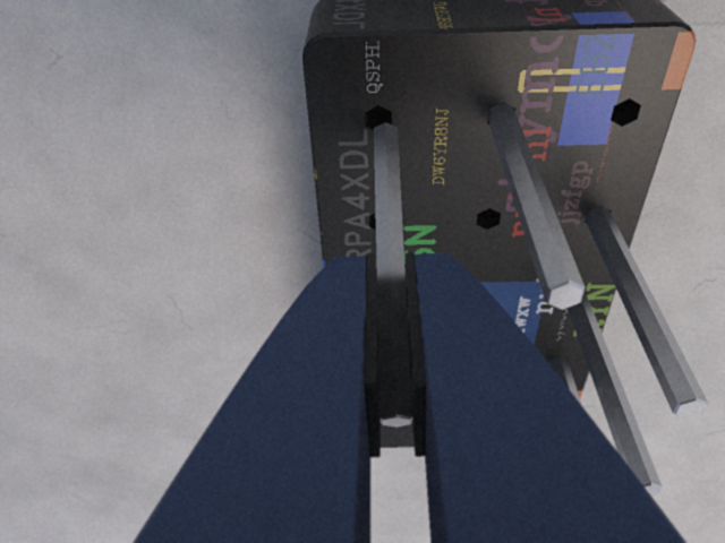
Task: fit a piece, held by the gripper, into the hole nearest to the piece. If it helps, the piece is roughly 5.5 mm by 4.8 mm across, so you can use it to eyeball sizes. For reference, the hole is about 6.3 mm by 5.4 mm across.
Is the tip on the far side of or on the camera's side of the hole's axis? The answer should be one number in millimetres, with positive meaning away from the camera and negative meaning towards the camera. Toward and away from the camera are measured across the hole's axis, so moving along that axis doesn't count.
+1.8
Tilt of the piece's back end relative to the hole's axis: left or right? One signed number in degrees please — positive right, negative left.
0
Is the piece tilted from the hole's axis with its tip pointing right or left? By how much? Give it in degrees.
0 deg
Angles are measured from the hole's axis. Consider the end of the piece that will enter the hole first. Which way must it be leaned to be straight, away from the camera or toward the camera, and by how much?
Away from the camera, 18°
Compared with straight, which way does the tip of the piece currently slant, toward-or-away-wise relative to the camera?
Toward the camera
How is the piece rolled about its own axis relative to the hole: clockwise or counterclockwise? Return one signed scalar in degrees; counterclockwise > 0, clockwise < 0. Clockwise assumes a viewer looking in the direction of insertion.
+1
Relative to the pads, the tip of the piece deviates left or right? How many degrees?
0 deg
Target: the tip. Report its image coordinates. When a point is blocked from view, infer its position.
(385, 131)
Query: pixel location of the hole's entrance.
(378, 119)
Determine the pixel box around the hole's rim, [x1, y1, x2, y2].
[365, 105, 392, 132]
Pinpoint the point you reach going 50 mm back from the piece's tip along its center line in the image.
(394, 361)
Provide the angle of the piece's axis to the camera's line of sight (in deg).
46 deg
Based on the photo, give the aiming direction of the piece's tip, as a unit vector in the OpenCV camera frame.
[-0.01, -0.86, 0.51]
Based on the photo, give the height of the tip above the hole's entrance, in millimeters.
1.7 mm
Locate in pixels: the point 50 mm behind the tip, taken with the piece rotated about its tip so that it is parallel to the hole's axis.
(391, 301)
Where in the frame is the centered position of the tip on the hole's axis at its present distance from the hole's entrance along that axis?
(378, 123)
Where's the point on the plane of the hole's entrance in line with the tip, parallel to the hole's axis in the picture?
(385, 127)
